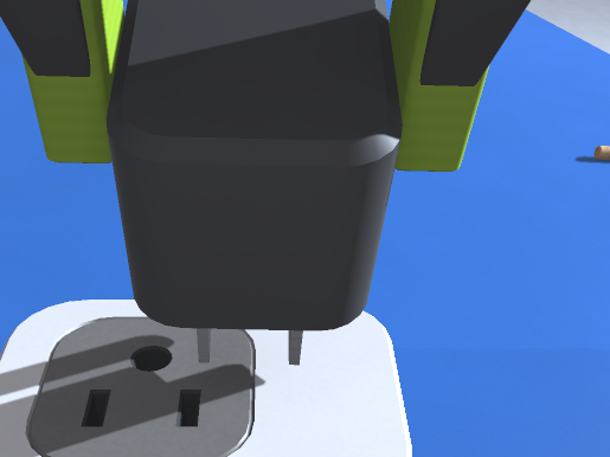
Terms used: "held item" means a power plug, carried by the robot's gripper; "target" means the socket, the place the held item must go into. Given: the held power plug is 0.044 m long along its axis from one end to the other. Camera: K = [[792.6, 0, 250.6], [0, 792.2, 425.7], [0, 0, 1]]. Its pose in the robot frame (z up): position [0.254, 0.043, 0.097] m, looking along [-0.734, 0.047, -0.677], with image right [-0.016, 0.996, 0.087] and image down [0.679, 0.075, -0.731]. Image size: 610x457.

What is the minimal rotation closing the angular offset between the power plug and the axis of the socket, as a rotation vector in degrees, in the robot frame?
[2, -14, -1]

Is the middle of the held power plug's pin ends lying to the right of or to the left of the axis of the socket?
right

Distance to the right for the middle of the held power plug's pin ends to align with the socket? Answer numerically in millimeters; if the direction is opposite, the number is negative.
-15.5

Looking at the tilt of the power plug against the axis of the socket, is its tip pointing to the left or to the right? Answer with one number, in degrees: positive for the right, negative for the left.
0

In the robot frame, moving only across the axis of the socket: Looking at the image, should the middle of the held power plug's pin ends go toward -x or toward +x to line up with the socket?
+x

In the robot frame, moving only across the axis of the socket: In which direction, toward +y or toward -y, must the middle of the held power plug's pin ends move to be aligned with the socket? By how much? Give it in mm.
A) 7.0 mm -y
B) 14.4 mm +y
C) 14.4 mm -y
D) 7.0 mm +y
C

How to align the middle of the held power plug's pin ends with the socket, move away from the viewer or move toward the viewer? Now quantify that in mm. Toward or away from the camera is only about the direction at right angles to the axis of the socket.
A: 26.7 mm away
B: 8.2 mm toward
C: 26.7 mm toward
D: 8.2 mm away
B

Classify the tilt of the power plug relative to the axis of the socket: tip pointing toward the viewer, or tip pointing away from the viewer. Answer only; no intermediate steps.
away

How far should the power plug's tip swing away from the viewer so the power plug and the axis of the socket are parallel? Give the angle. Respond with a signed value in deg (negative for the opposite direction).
-15

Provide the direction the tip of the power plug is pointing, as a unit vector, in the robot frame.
[-0.25, 0.06, -0.97]

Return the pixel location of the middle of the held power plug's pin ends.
(250, 320)

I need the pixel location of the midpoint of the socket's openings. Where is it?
(146, 383)

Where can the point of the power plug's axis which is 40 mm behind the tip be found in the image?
(255, 71)

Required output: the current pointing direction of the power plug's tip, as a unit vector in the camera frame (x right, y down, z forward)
[-0.02, 0.54, 0.84]

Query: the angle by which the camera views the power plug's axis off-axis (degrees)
40°

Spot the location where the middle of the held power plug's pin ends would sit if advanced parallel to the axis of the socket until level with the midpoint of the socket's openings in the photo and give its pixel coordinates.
(250, 342)

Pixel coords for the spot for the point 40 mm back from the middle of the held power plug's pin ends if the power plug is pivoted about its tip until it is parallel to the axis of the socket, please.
(244, 28)
